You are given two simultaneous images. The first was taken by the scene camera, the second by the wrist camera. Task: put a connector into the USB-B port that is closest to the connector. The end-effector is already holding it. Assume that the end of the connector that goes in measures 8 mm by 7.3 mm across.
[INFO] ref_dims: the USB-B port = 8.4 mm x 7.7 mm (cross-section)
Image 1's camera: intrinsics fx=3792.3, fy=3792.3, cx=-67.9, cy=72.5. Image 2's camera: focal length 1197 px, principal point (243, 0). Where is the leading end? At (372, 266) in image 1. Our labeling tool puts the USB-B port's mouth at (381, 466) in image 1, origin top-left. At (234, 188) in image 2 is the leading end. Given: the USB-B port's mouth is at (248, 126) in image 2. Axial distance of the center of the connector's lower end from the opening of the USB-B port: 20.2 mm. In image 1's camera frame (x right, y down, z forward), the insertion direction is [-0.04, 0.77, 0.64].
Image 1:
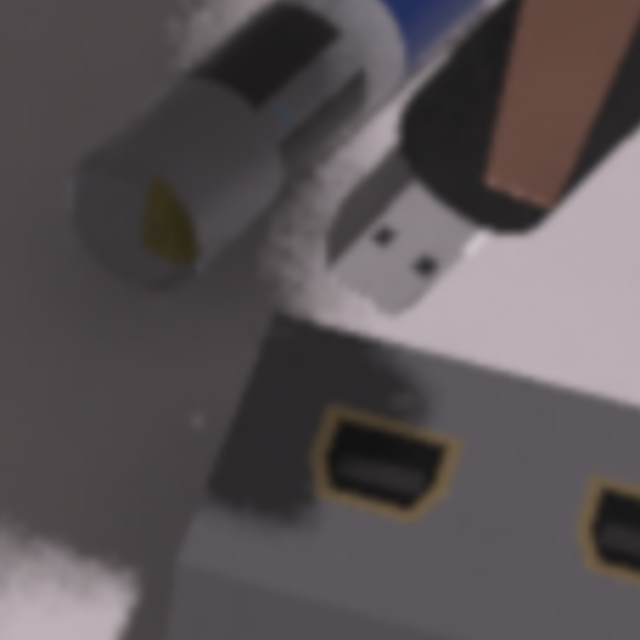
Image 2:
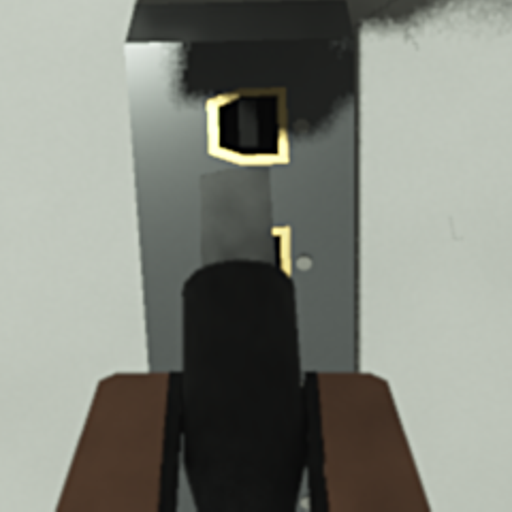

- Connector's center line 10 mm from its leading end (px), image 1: (452, 183)
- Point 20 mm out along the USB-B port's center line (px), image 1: (415, 265)
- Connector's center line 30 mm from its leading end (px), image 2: (245, 468)
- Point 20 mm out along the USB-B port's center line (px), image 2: (248, 210)
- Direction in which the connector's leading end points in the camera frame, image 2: [-0.04, -0.74, 0.68]
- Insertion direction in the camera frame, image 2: [0.00, -0.35, 0.93]
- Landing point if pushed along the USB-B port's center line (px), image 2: (235, 105)
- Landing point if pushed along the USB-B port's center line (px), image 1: (339, 468)
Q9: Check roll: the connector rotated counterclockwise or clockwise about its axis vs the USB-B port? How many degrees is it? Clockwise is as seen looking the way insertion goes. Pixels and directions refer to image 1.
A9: Clockwise, 2°
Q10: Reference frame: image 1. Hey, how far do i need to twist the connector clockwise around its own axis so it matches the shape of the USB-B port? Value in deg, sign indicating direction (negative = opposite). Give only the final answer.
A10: -2
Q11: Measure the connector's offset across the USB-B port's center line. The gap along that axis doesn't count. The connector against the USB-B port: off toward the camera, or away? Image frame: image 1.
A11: toward the camera
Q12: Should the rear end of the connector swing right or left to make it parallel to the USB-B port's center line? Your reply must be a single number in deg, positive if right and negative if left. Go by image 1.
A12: -27
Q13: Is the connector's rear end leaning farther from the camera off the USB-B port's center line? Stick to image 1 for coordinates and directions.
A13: No
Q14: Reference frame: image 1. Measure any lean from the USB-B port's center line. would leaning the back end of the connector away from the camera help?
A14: yes
